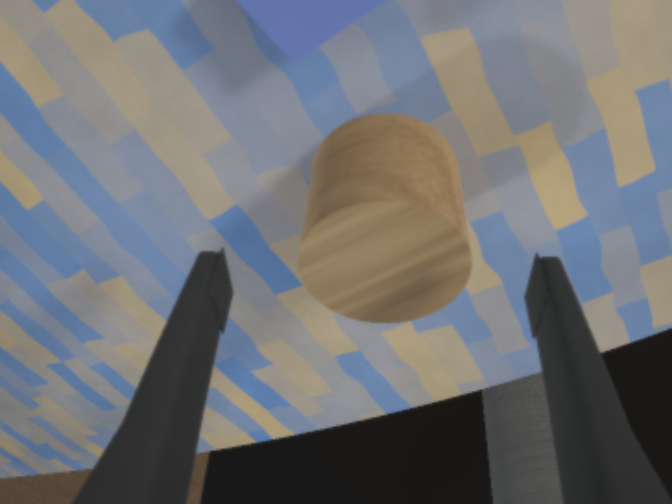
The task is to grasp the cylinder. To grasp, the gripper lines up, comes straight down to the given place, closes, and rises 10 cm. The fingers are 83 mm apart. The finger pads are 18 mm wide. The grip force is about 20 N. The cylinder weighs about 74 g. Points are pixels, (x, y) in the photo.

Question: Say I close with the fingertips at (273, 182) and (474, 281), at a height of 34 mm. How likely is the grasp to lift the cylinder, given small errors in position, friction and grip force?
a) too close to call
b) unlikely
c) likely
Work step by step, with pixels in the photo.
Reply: Way in: clear.
The fingers overlap it by 15 mm from their tips.
Width at the pads: 55 mm
Once gripped, the pads press on it head-on.
Weight: about 74 g
Center of mass: (385, 218), 1 mm horizontally from the middle of where it's gripped
The pads can hold that.
Answer: c
